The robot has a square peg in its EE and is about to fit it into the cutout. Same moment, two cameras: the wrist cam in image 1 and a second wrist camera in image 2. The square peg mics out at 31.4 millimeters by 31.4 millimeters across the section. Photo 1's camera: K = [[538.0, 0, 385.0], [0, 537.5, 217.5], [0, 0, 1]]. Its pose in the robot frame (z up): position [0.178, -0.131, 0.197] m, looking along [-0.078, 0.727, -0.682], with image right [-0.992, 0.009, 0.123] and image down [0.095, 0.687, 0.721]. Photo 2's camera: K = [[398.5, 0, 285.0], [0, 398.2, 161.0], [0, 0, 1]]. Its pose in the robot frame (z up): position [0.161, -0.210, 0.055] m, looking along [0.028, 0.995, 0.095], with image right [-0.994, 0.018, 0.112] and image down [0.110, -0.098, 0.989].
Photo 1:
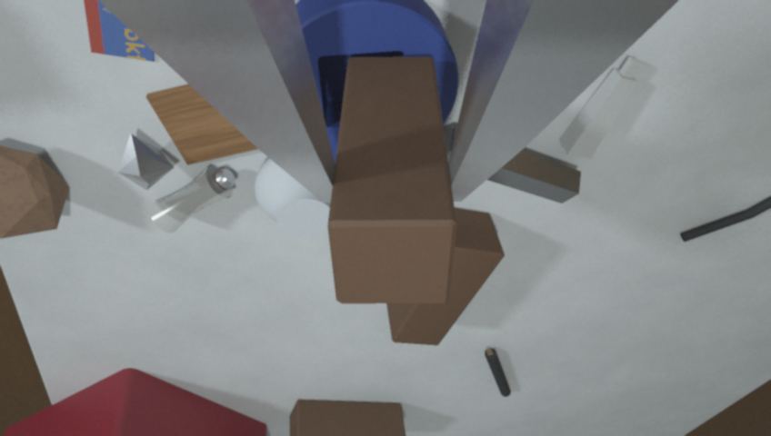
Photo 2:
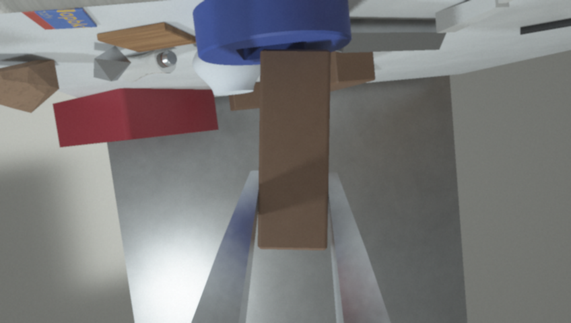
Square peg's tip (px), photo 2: (295, 57)
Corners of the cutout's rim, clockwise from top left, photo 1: (316, 56), (404, 50), (403, 121), (324, 128)
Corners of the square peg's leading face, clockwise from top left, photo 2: (263, 48), (328, 49), (323, 64), (267, 63)
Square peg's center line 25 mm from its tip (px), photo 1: (391, 130)
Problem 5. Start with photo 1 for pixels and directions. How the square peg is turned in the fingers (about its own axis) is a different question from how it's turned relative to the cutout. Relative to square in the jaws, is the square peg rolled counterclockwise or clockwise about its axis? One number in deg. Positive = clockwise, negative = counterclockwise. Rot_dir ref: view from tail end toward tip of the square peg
0
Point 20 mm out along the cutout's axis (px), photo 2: (277, 93)
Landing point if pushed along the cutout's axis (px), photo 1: (389, 88)
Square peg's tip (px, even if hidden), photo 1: (391, 94)
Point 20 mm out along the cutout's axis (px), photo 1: (368, 122)
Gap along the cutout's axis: 4 mm
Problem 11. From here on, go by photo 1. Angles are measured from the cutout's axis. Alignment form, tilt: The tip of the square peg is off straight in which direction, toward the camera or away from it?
The tip is off straight by 5° away from the camera.
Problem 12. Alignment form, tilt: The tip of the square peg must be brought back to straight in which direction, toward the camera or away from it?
The tip must be brought back 5° toward the camera.
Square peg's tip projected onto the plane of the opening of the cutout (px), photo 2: (294, 48)
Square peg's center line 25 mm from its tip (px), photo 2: (294, 109)
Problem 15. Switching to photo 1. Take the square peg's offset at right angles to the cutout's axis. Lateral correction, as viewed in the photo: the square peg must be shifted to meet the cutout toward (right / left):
Left
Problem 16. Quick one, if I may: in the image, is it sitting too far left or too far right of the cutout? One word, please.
right
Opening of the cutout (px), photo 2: (272, 51)
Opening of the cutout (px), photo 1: (362, 91)
